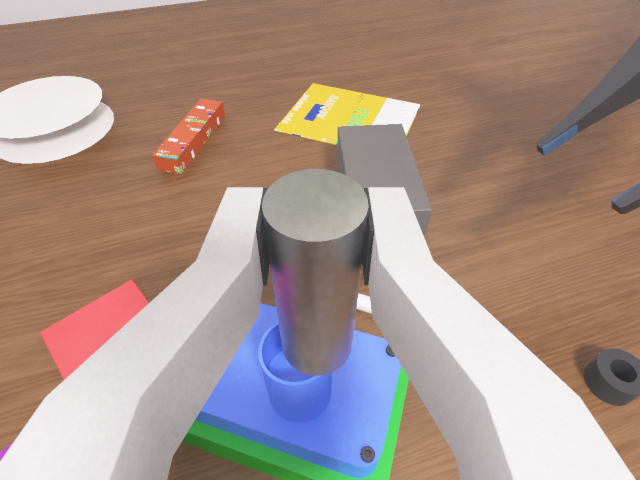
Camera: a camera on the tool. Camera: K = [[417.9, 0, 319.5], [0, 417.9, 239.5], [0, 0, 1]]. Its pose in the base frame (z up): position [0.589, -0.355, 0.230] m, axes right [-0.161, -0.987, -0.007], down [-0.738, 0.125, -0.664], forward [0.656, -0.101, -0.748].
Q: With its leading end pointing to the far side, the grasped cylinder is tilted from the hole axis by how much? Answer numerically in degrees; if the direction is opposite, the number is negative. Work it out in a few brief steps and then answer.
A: If it were straight, the grasped cylinder would be seen about 28° from end-on
It's seen about 28° from end-on
Its rear end leans 28 - 28 = 0°
Answer: 0
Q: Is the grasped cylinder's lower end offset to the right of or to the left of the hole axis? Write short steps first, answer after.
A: Leading end at (317, 341), hole at (295, 349)
Gap along the axis ≈ 9.0 mm
Pushed straight in, it lands at (317, 353)
Its miss has a component of 21.4 px right
Scale that way ≈ 2.68 px/mm
Offset = 21.4 / 2.68 = 8.0 mm
Answer: Right
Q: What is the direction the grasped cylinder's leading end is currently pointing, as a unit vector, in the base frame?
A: [-0.01, 0.01, -1.00]
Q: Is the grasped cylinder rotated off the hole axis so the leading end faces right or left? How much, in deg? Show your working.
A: Leading end at (317, 341)
50 mm back along its center line: (315, 250)
If it were straight, that would be at (314, 251)
The difference has a component of 1.2 px right
At about 3.74 px/mm, that's 1.2 / 3.74 = 0.3 mm
Its rear end leans asin(0.3 / 50) = 0° that way
Answer: 0 degrees
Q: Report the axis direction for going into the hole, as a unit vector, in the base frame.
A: [0.00, 0.00, -1.00]
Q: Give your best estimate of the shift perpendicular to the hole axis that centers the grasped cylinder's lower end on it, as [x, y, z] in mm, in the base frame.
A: [3.1, 7.8, 0.0]
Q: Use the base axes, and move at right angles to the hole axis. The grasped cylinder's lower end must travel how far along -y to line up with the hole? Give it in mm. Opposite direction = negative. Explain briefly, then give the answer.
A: Move right ≈ -8.0 mm, along [-0.08, -1.00, 0.00]
Move to the far side ≈ 2.5 mm, along [1.00, -0.08, 0.00]
y: -8.0 × -1.0 + 2.5 × -0.08 = 7.8 mm
Answer: -7.8
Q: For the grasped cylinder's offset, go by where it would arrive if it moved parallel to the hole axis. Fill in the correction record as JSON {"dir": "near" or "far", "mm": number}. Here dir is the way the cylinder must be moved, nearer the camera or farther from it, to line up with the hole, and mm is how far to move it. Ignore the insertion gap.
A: {"dir": "far", "mm": 2.5}
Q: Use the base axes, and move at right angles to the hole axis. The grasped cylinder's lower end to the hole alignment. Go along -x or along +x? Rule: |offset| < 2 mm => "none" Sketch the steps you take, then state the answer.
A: Move right ≈ -8.0 mm, along [-0.08, -1.00, 0.00]
Move to the far side ≈ 2.5 mm, along [1.00, -0.08, 0.00]
x: -8.0 × -0.08 + 2.5 × 1.0 = 3.1 mm
Answer: +x
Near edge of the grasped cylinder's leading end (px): (320, 375)
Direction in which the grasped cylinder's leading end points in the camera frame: [0.00, 0.67, 0.74]
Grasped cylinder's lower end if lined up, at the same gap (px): (294, 337)
